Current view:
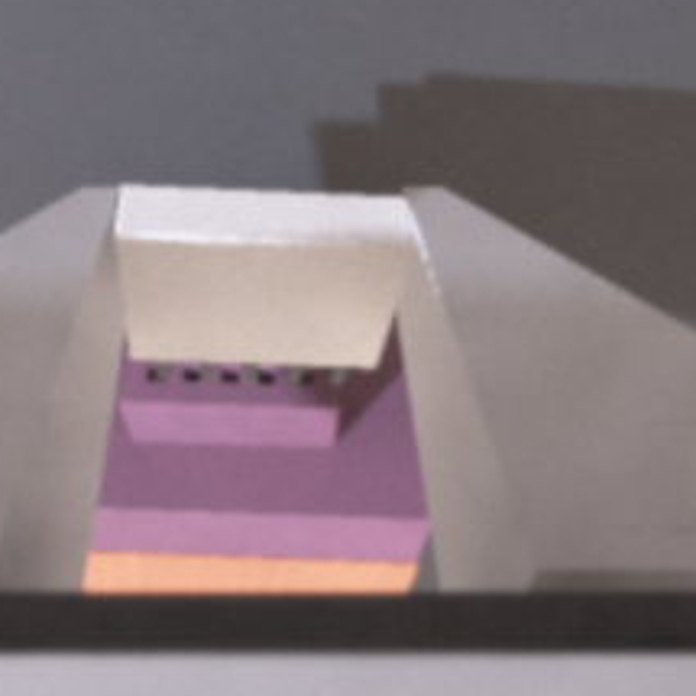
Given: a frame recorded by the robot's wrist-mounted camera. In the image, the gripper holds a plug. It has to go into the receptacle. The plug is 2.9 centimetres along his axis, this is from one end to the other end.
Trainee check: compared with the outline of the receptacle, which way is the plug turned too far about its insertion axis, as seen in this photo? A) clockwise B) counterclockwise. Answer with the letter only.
B
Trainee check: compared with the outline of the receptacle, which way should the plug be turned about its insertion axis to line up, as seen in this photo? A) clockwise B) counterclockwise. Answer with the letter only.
A
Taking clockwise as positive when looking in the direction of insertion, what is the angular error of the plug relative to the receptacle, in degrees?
-3°
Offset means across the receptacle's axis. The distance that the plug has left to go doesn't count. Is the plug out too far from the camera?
No
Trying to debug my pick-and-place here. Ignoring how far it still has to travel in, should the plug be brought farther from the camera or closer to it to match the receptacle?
Farther
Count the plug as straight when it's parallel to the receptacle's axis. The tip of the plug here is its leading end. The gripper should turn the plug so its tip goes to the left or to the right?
So the tip goes to the right.
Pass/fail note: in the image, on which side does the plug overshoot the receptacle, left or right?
Right
